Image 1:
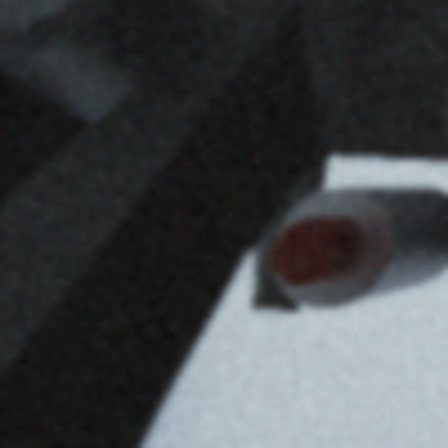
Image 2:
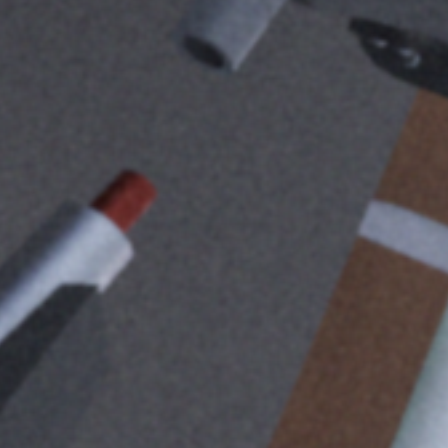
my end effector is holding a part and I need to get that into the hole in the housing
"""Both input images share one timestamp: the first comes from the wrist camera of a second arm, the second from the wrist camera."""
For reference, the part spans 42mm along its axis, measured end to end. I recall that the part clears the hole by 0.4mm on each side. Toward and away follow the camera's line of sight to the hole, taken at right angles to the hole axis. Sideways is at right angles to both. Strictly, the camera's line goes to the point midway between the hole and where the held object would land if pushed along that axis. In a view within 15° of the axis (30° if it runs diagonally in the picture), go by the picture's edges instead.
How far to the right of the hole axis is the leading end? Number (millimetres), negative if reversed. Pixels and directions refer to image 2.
4.0
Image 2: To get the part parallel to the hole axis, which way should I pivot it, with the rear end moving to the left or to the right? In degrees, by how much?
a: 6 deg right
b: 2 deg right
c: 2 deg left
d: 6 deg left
a
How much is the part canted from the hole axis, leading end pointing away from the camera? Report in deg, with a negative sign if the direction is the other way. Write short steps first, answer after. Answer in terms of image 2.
If it were straight, the part would be seen about 75° from end-on
It's seen about 64° from end-on
Its rear end leans 75 - 64 = 11° nearer to the camera, so its leading end points further from the camera
Final answer: 11
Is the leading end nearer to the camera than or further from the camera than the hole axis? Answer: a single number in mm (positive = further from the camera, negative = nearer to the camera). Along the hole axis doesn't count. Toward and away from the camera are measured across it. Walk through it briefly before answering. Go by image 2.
Image 2: leading end at (138, 184), hole at (201, 52)
Image 1: leading end at (304, 252), hole at (262, 144)
Let g be the gap along the axis, d the offset away from image 2's camera, and s the offset to the right in image 2
s ≈ 4.0 mm
In image 2 it looks 20.2 mm out along the axis: 0.92 g + 0.4 d - 0.01 s = 20.2
In image 1 it looks 9.8 mm out along the axis: 0.42 g + 0.85 d - 0.31 s = 9.8
Solving: g = 20.8 mm, d = 2.7 mm
Final answer: 2.7
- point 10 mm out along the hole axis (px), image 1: (299, 173)
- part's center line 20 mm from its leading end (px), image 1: (364, 243)
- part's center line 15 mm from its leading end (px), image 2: (63, 266)
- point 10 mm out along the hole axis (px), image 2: (162, 103)
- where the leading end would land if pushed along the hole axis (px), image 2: (220, 72)
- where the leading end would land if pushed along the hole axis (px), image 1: (227, 201)
